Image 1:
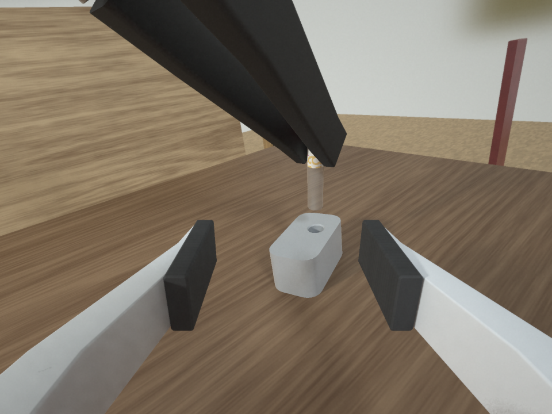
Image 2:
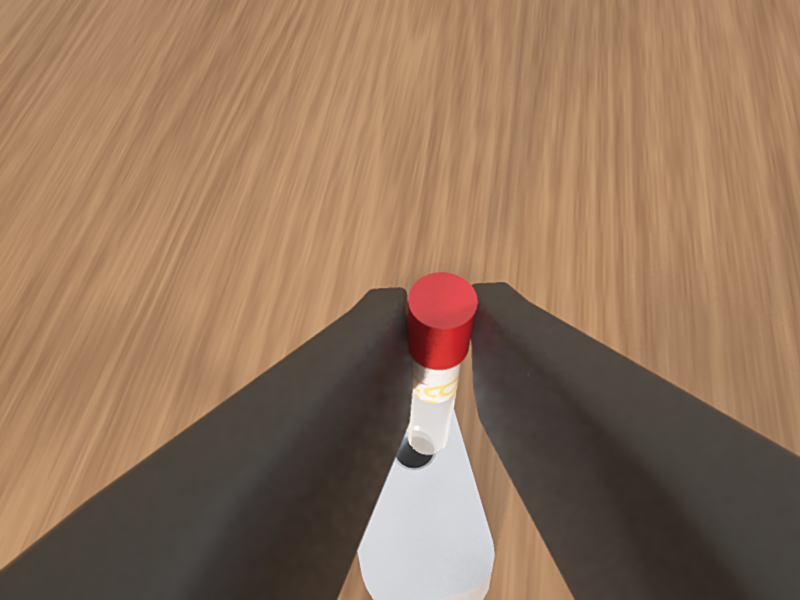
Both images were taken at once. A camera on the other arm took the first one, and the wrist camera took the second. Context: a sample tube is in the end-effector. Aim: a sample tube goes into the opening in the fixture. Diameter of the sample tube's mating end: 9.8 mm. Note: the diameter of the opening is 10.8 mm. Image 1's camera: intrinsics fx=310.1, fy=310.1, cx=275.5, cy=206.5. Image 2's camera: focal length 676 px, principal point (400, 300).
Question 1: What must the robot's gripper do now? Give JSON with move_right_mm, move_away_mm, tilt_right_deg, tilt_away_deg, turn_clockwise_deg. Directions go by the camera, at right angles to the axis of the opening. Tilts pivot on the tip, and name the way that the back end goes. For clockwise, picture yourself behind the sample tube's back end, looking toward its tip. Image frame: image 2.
{"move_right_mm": -3.8, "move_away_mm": 5.1, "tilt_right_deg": -5, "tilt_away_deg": -1, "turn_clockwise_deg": 0}
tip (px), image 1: (315, 207)
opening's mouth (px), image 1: (315, 228)
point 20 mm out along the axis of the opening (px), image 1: (313, 202)
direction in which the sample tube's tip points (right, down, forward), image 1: [0.05, 0.89, 0.45]
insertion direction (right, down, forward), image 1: [0.13, 0.90, 0.42]
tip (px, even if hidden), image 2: (427, 436)
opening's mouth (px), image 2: (414, 447)
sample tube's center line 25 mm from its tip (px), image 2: (433, 388)
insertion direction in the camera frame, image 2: [0.07, 0.55, 0.83]
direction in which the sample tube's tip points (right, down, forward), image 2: [-0.01, 0.57, 0.82]
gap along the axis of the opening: 19.1 mm
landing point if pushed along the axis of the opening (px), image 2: (430, 464)
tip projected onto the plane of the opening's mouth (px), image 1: (317, 232)
